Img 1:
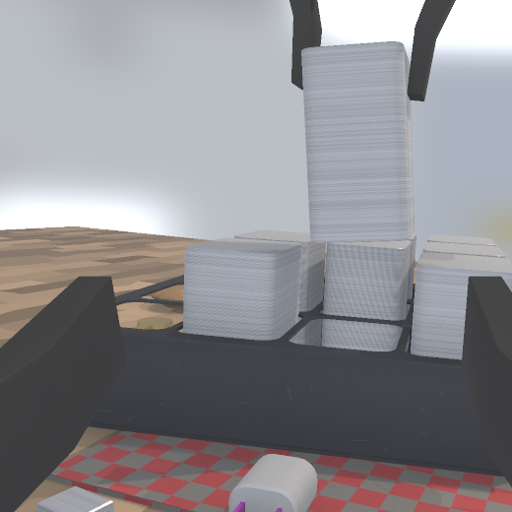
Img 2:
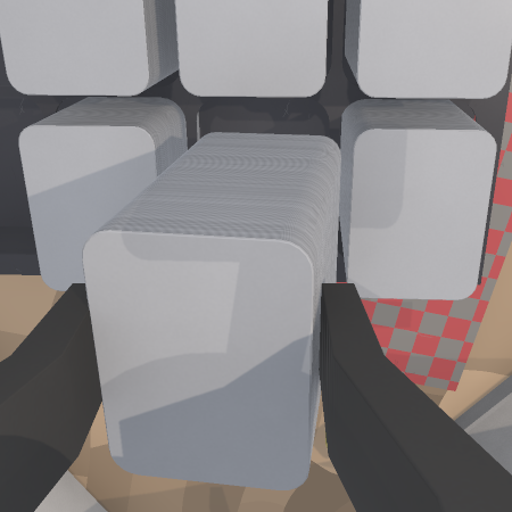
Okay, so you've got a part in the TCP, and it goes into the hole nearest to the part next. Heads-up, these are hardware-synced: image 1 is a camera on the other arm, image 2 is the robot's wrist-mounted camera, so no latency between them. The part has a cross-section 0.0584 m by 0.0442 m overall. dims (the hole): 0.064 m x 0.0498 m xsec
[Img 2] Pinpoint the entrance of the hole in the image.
[262, 183]
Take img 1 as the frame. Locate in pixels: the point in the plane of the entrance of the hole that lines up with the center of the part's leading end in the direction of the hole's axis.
[360, 332]
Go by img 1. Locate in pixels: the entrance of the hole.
[349, 331]
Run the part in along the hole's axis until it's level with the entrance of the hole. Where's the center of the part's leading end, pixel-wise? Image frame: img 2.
[276, 183]
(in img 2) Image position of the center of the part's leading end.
[268, 225]
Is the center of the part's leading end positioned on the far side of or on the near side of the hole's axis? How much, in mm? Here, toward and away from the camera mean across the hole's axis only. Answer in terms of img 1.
near side, 0.6 mm
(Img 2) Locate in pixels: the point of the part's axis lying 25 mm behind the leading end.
[254, 256]
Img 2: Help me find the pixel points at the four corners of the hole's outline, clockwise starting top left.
[194, 97], [330, 98], [325, 260], [203, 258]
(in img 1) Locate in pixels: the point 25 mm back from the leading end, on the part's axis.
[364, 184]
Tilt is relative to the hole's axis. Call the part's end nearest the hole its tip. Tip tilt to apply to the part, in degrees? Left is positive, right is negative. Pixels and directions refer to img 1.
+6°
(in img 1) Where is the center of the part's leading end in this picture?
[366, 236]
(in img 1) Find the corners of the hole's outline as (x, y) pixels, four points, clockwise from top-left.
[283, 342], [313, 314], [404, 323], [394, 353]
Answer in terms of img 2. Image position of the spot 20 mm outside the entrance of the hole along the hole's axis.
[258, 199]
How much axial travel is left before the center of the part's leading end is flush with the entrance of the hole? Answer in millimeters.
47.2 mm
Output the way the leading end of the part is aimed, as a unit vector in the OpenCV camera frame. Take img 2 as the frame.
[0.15, -0.42, 0.90]
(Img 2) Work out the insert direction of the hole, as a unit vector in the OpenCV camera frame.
[0.05, -0.41, 0.91]
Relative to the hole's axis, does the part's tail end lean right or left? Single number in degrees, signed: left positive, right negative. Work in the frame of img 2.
5
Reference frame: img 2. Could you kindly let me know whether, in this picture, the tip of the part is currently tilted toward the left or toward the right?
The tip is tilted toward the right.
